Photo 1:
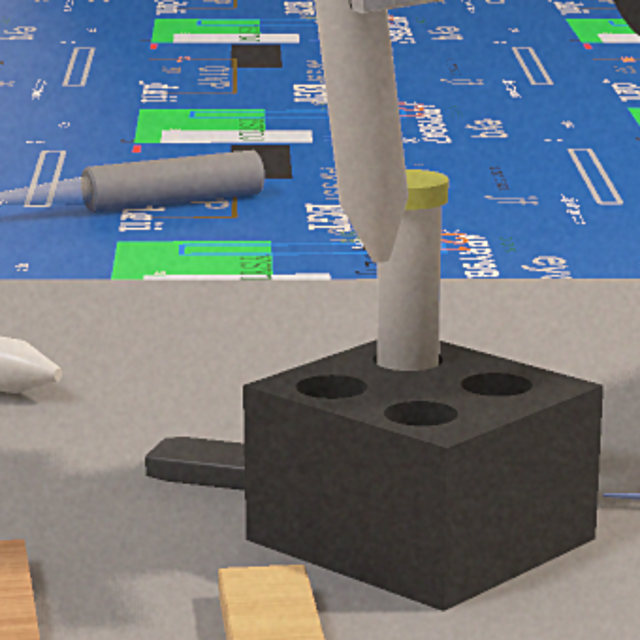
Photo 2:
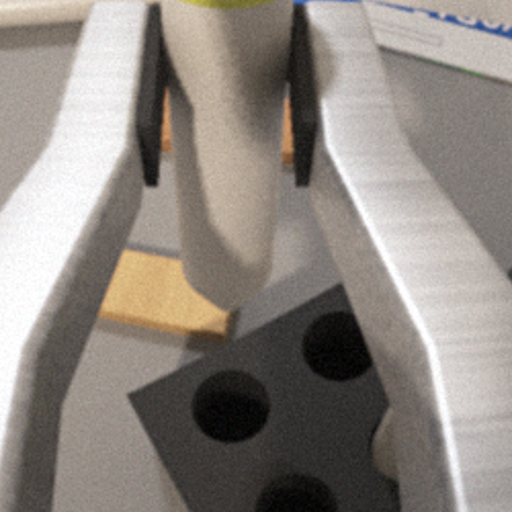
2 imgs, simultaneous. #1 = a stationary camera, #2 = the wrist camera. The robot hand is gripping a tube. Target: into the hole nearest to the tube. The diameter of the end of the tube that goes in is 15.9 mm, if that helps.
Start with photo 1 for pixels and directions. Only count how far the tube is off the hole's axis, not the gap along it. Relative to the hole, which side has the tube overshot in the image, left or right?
Left
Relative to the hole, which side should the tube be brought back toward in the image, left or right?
Right
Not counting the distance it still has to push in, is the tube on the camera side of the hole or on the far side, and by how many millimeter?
On the camera side, 2.5 mm.
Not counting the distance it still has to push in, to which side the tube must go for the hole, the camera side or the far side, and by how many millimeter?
To the far side, 2.5 mm.
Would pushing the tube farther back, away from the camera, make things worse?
No
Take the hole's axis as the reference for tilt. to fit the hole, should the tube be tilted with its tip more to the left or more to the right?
left
